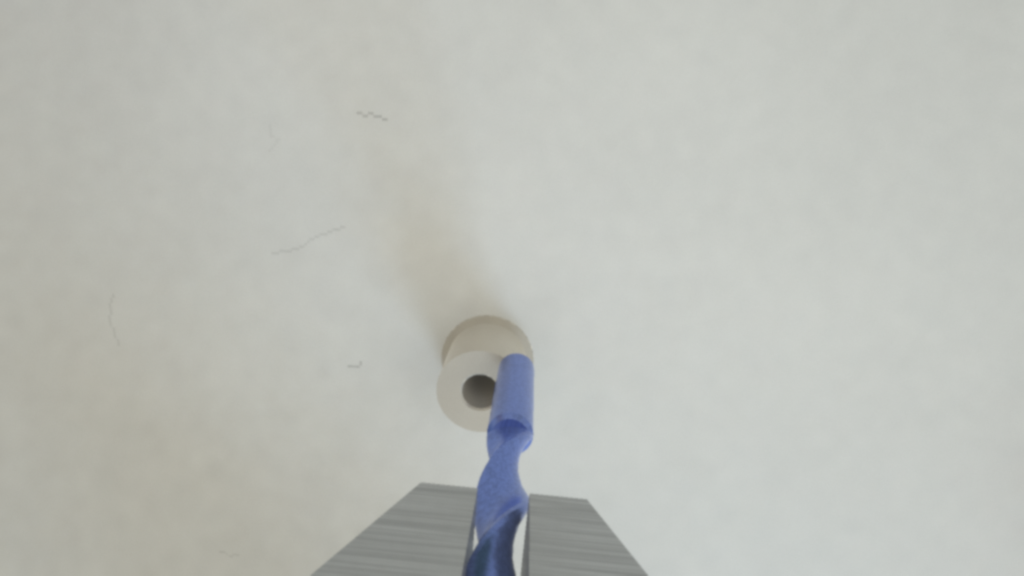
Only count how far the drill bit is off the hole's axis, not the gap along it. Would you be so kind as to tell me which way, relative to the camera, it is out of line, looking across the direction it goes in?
Toward the camera
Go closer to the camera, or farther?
Farther.
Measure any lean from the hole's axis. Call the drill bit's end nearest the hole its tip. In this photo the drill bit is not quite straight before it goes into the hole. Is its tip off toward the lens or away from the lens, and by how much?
Away from the lens, 3°
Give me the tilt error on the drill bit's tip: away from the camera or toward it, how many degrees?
Away from the camera, 3°
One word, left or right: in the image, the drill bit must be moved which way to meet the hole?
left
